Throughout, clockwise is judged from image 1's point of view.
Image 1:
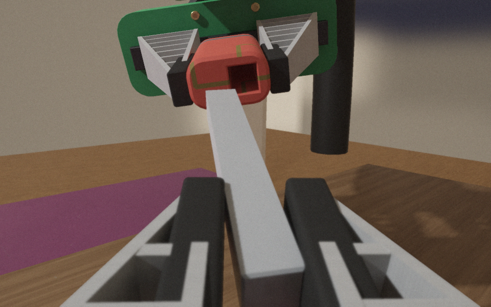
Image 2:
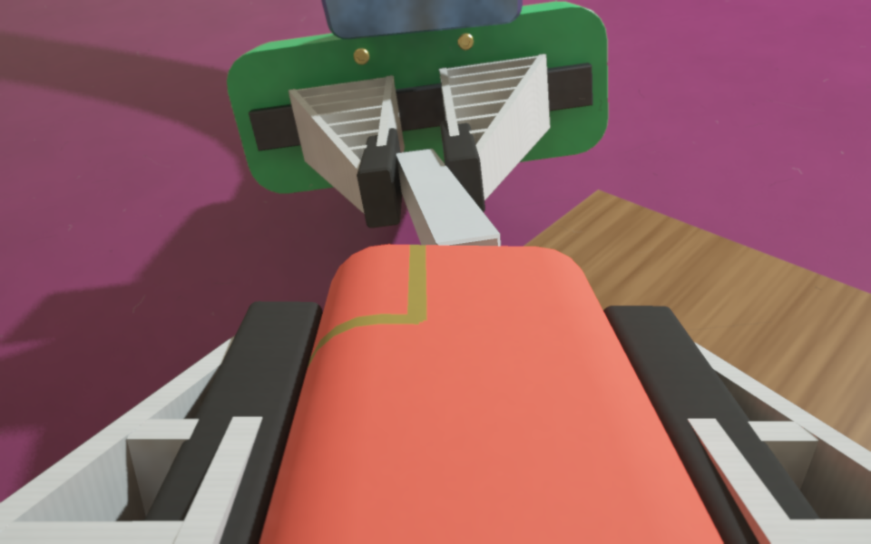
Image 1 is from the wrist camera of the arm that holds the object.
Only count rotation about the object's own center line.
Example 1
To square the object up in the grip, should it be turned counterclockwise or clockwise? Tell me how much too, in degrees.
clockwise, 1.8°
